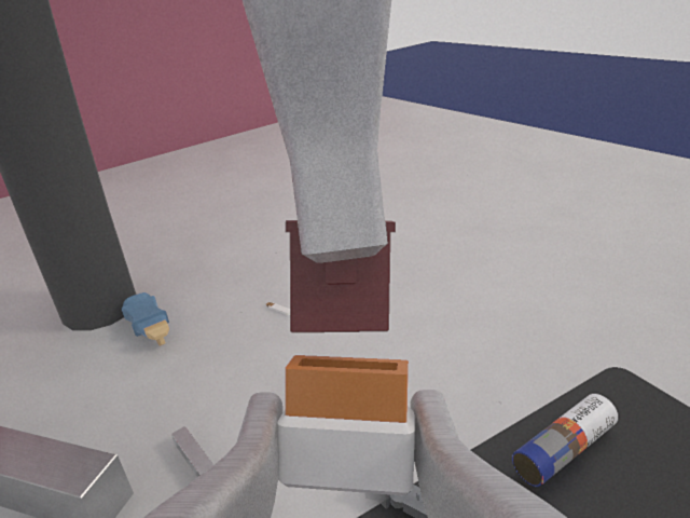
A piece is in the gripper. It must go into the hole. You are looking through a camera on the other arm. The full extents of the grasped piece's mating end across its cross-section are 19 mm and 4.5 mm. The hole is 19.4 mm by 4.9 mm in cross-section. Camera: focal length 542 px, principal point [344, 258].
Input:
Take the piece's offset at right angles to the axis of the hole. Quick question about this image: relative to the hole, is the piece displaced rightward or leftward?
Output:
It's displaced leftward.
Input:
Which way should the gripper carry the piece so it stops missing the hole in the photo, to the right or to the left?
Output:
It should carry it to the right.
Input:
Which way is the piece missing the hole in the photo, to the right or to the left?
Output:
It's missing it to the left.
